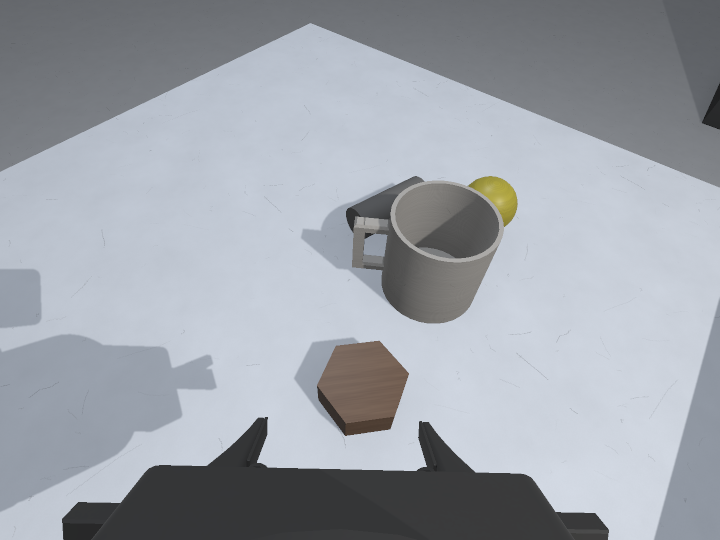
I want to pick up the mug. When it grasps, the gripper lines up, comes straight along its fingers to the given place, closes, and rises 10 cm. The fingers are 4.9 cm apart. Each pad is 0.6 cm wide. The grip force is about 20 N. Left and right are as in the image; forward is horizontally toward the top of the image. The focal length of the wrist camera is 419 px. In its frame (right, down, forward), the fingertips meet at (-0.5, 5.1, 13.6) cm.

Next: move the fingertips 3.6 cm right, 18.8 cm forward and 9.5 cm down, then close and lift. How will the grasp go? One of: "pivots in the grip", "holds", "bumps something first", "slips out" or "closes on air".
holds
